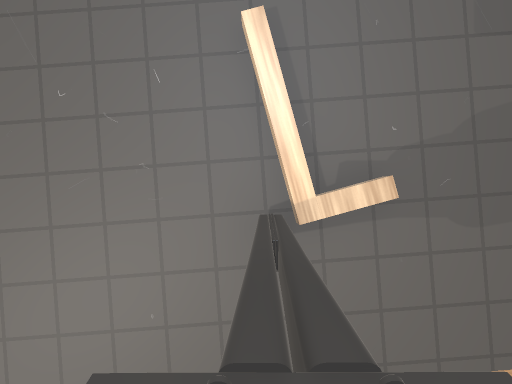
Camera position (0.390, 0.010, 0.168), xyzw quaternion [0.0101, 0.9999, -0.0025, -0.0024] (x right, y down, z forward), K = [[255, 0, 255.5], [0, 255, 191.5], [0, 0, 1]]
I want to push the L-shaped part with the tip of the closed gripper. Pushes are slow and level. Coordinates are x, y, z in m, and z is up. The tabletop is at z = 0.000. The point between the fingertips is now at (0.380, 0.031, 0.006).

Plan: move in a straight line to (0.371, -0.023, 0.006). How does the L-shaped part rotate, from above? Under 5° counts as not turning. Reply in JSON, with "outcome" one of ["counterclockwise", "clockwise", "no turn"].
{"outcome": "no turn"}

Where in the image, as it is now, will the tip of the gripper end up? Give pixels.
(283, 141)

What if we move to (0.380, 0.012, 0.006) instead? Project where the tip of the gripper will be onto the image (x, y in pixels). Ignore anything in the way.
(269, 196)
